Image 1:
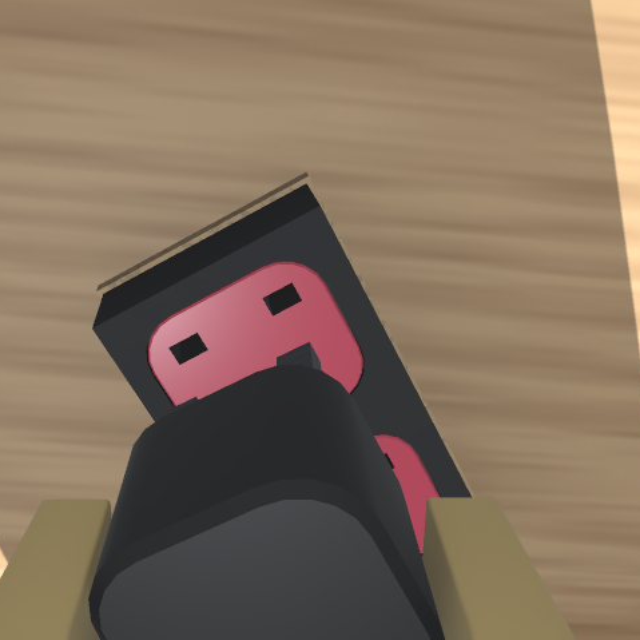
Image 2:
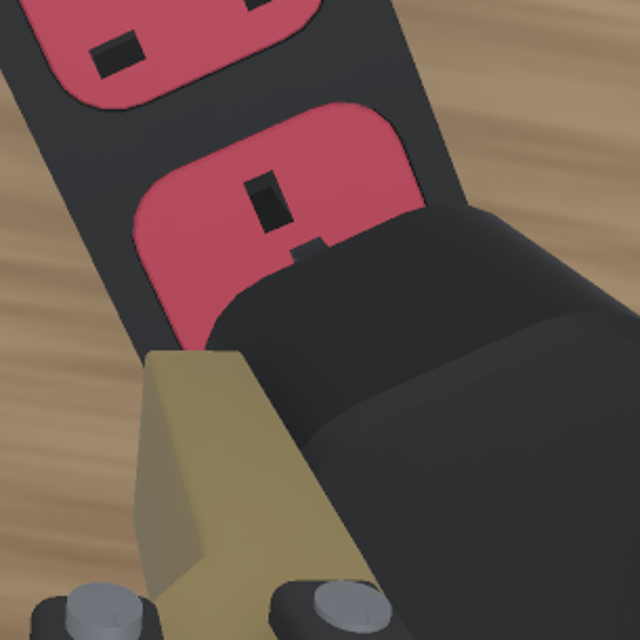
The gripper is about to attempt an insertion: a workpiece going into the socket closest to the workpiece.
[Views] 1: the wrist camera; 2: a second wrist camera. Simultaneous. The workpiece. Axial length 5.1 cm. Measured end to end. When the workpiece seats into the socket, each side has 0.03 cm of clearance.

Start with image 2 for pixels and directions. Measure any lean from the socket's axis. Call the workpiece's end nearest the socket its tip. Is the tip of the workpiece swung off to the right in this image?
No.
